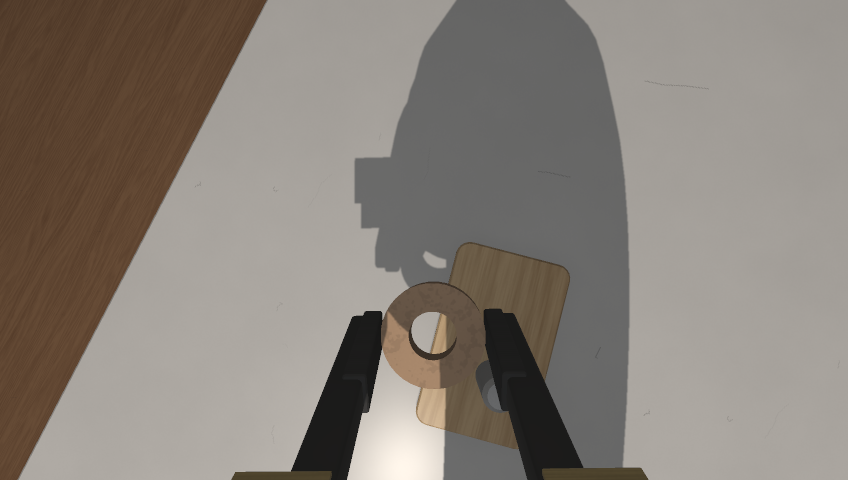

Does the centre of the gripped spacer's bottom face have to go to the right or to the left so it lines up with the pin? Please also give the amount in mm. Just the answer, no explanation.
17.8 mm right

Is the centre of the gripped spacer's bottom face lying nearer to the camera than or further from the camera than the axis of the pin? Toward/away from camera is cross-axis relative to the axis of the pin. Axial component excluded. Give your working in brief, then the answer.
Leading end at [434, 330], pin at [500, 396]
Gap along the axis ≈ 9.6 mm
Pushed straight on, it lands at [433, 326]
Its miss has a component of 87.2 px nearer to the camera
Scale that way ≈ 2.38 px/mm
Offset = 87.2 / 2.38 = 36.6 mm
Answer: nearer

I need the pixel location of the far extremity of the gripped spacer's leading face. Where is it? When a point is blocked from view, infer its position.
[449, 378]

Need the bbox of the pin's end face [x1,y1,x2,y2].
[487, 382, 514, 409]

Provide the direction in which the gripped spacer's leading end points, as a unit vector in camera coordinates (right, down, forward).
[0.08, 0.03, 1.00]

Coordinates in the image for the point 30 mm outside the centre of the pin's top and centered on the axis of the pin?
[516, 428]

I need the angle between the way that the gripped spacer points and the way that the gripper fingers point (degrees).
19
